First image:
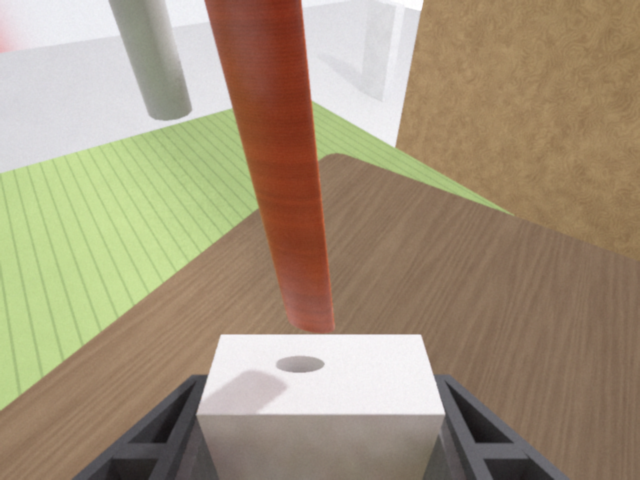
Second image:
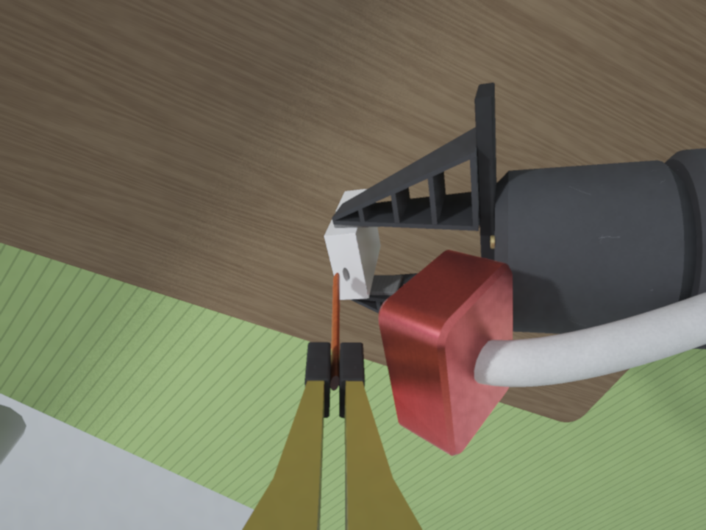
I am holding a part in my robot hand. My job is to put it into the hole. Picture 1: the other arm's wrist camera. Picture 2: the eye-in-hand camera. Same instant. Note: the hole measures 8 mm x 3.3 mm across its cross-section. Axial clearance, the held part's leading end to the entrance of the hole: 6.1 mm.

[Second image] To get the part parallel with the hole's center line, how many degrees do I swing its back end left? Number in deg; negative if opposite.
+11.1
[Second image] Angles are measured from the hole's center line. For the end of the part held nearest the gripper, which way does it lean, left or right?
right
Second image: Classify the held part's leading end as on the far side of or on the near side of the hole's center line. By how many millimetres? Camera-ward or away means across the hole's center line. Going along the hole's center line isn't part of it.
0 mm
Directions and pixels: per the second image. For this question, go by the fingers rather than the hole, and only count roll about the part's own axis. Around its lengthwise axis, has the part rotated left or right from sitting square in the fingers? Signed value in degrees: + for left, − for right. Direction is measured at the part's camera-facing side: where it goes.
-6.4
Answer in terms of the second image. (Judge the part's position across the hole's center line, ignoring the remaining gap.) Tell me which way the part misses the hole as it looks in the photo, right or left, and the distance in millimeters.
Left, 3 millimeters
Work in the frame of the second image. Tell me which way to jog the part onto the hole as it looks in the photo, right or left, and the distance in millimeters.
Right, 3 millimeters
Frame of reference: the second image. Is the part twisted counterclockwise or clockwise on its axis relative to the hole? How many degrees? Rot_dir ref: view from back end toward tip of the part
19.3° clockwise
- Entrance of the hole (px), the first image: [299, 364]
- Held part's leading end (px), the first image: [310, 323]
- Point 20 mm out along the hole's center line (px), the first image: [294, 265]
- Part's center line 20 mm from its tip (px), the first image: [293, 229]
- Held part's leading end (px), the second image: [336, 279]
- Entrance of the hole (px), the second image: [346, 274]
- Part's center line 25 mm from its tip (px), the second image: [335, 316]
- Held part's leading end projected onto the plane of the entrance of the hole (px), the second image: [339, 271]
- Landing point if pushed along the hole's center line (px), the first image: [311, 348]
